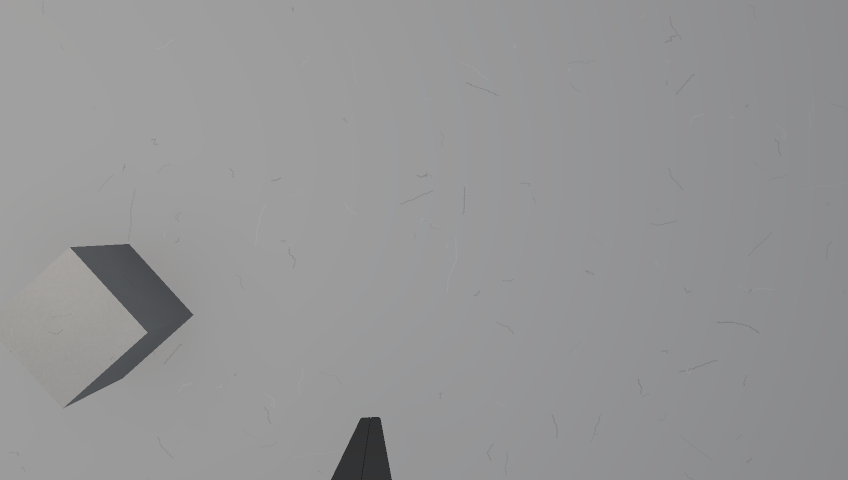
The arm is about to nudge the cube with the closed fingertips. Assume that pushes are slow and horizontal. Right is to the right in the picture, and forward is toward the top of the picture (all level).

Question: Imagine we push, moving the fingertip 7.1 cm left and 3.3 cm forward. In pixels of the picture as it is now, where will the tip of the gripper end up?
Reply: [127, 314]

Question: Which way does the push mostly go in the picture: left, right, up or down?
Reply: left

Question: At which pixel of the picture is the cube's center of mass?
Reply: [98, 318]

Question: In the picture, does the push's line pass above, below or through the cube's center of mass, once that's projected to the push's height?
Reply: Above it

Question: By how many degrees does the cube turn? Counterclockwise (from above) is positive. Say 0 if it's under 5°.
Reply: 20

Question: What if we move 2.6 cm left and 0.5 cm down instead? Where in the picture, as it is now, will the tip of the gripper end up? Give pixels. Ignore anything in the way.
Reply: [287, 420]
